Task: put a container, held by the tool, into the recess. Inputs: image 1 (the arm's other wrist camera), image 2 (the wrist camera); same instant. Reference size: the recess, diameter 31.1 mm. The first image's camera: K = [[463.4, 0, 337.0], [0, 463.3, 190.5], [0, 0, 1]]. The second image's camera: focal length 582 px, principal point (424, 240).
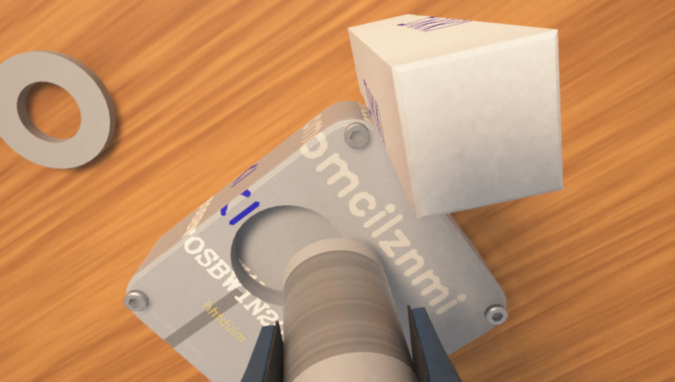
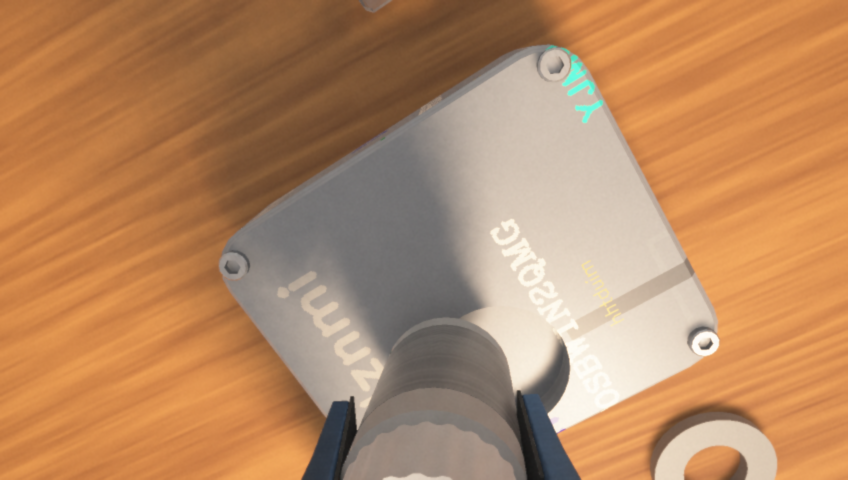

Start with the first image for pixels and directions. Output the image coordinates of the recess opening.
(288, 258)

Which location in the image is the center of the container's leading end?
(333, 274)

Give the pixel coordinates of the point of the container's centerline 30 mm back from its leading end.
(348, 370)

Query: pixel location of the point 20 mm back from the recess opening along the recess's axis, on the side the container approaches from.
(282, 302)

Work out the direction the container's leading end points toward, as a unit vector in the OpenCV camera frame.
[-0.11, -0.48, 0.87]

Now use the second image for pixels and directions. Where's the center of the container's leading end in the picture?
(447, 374)

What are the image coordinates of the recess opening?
(499, 371)

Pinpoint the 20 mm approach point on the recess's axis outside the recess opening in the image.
(510, 424)

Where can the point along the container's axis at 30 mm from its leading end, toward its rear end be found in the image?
(439, 446)

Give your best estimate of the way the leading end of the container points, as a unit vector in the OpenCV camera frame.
[0.09, -0.16, 0.98]

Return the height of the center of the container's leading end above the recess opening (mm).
6.3 mm

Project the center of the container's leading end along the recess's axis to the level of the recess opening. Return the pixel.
(447, 359)

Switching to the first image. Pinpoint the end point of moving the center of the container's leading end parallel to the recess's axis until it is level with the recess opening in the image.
(332, 262)

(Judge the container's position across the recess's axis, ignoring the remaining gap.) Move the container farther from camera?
No

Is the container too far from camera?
Yes

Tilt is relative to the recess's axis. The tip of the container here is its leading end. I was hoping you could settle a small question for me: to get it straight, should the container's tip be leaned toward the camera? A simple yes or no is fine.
No

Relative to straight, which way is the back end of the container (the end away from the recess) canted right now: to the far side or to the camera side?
Far side

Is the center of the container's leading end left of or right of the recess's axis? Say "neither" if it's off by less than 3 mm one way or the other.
Right

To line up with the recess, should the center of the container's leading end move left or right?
Left

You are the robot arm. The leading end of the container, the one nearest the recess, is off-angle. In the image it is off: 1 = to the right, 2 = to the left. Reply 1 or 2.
2

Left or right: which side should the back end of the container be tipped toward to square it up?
Left
